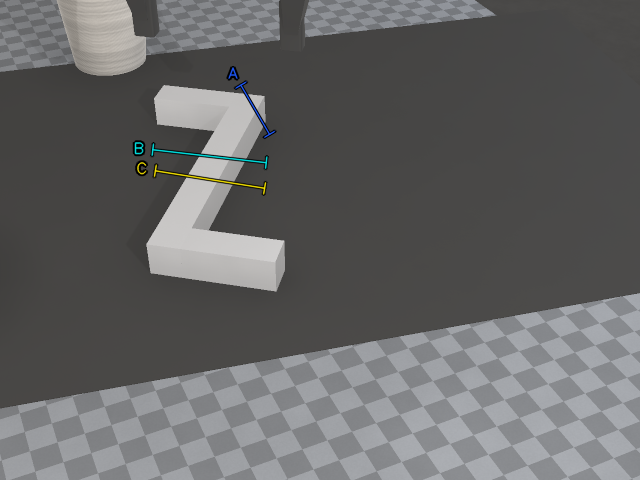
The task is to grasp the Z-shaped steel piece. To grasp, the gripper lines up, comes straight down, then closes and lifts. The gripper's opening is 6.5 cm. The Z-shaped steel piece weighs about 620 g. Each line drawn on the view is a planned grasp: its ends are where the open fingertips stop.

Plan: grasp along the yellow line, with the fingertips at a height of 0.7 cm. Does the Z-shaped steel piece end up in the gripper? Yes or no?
Yes
